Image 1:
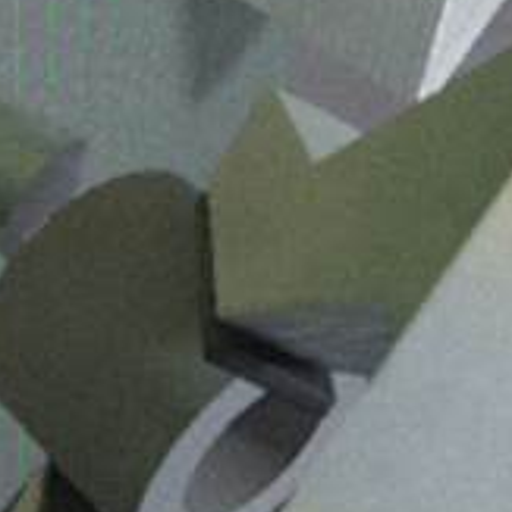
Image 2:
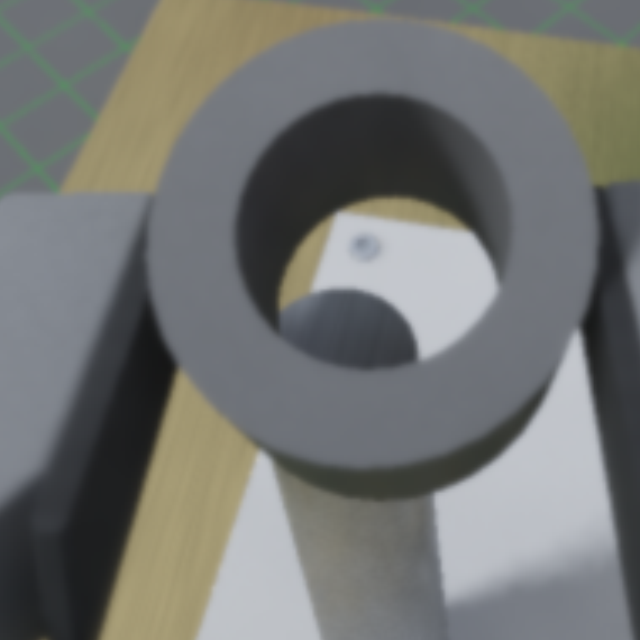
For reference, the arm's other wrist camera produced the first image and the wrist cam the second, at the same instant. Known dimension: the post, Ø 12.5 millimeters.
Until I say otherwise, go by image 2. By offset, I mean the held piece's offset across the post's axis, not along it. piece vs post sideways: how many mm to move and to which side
4.5 mm, left

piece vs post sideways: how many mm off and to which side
4.5 mm, right

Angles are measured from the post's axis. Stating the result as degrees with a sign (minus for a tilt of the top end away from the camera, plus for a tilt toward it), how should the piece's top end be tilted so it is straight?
-20°
